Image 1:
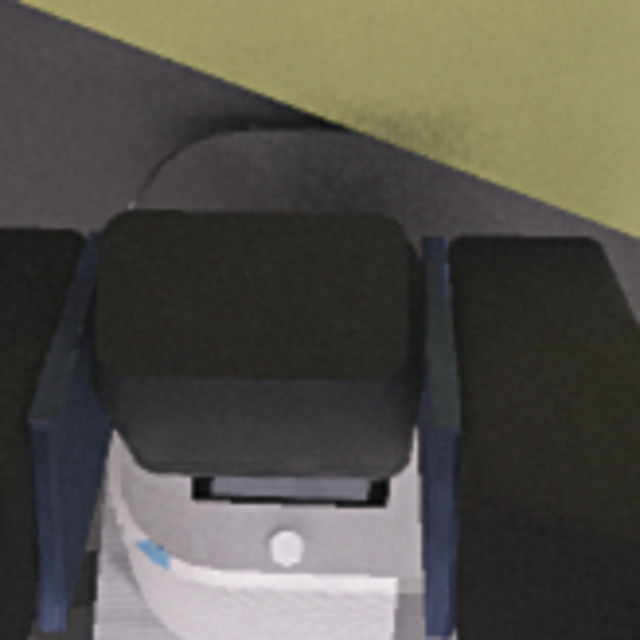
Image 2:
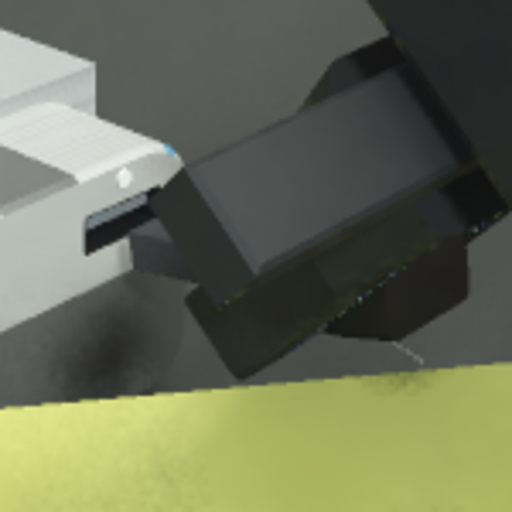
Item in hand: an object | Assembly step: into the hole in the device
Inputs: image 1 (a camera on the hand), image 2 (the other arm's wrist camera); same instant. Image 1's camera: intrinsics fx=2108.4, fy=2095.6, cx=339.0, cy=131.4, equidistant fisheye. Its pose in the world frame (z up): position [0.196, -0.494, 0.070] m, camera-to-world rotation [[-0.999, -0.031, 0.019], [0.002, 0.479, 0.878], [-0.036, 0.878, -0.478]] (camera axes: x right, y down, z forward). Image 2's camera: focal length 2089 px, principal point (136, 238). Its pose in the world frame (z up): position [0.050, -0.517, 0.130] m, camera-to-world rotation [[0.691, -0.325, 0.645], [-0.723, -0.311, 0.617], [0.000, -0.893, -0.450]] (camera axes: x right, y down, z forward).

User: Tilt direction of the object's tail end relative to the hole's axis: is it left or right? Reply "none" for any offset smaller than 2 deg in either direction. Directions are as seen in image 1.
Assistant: none

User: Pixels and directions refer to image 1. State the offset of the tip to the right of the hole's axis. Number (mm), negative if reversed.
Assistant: -1

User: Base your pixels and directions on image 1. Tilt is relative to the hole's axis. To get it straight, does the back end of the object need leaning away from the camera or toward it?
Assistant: Away from the camera

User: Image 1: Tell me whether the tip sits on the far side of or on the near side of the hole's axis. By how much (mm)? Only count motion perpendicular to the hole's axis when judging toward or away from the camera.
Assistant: 0 mm
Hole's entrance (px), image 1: (290, 469)
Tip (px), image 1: (280, 442)
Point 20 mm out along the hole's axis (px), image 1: (282, 345)
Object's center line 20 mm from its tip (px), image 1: (266, 371)
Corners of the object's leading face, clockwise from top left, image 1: (180, 403), (382, 406), (381, 480), (178, 477)
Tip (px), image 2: (166, 232)
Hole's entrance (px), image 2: (122, 220)
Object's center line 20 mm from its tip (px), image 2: (305, 261)
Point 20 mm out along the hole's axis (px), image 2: (258, 277)
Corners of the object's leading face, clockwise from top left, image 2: (126, 231), (200, 195), (205, 232), (131, 269)
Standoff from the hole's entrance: 6 mm
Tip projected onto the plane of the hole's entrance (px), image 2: (125, 214)
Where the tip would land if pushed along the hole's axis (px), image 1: (283, 476)
